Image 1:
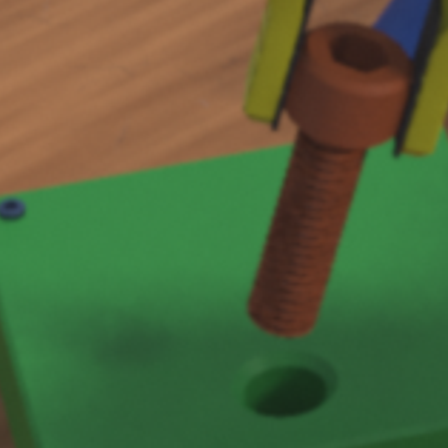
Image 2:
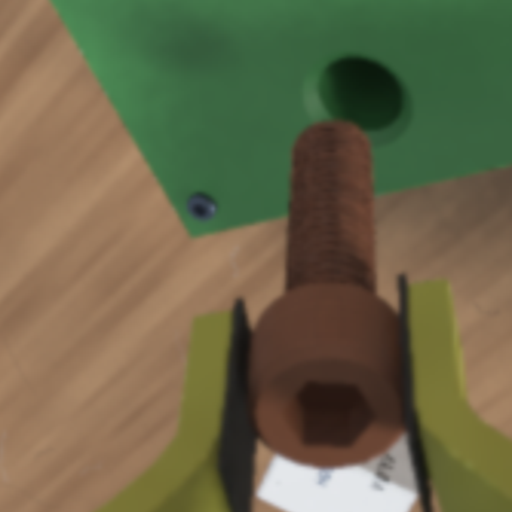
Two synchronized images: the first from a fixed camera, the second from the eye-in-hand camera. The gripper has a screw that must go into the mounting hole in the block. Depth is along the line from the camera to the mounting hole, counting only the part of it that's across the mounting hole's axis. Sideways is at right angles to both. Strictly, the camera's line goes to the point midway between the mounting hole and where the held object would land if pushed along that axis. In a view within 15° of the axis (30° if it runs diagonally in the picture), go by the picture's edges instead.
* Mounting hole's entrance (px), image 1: (284, 383)
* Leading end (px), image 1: (280, 315)
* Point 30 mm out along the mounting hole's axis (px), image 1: (270, 208)
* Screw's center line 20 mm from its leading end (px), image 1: (314, 201)
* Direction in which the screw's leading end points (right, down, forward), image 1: [-0.28, 0.78, 0.55]
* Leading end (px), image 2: (332, 152)
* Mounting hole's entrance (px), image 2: (357, 101)
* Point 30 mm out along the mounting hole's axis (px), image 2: (283, 248)
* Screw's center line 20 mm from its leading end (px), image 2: (330, 253)
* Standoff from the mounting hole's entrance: 11.7 mm
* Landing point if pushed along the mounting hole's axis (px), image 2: (358, 100)
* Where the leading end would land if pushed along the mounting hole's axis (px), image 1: (286, 382)

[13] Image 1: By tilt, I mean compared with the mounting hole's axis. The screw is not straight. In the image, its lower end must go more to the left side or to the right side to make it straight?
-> right

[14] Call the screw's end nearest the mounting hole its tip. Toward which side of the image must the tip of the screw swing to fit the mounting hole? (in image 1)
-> Right

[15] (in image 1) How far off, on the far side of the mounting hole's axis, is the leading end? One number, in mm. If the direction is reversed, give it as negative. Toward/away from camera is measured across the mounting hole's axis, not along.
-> 0.1

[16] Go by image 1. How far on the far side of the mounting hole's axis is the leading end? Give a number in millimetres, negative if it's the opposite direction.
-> 0.1

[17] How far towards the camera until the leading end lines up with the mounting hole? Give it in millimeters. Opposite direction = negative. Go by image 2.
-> -0.2

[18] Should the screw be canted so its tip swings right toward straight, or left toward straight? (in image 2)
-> Right

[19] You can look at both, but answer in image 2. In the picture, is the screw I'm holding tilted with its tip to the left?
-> Yes
